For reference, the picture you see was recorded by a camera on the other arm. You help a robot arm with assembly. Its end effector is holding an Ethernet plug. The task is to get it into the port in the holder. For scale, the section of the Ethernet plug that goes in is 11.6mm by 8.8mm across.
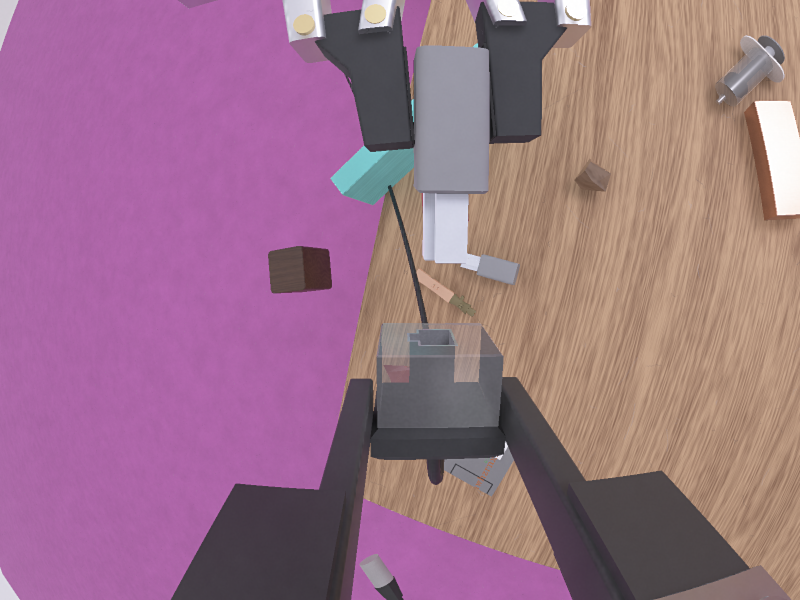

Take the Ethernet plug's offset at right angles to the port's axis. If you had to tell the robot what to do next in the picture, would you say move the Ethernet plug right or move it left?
I'd say move it left.

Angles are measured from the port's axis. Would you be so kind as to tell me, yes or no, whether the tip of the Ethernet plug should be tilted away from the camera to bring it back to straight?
No

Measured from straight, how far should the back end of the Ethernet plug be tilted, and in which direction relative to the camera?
6°, away from the camera

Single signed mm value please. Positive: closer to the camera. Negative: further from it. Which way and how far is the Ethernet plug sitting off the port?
-3

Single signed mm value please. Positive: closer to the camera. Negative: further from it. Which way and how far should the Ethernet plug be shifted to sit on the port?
3

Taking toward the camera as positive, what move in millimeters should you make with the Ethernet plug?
3 mm
